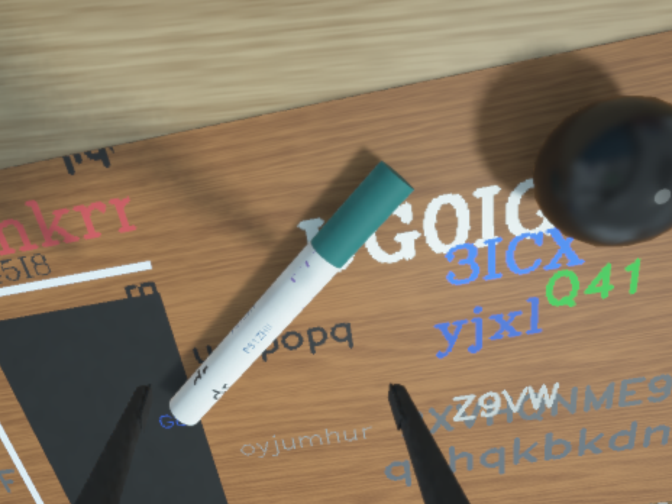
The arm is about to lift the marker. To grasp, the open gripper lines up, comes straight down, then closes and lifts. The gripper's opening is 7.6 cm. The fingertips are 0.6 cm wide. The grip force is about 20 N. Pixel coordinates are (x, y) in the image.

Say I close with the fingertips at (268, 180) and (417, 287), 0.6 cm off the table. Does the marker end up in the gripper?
Yes.
